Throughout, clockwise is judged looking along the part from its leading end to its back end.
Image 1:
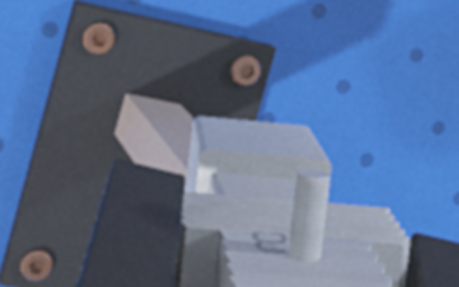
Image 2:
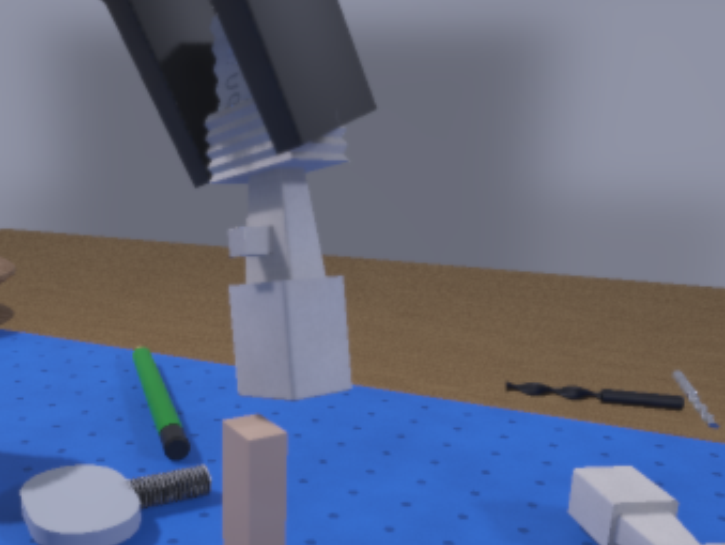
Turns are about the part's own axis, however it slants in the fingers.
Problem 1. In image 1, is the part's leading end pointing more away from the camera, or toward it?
Away
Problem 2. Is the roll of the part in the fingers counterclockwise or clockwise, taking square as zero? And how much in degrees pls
Clockwise, 9 degrees
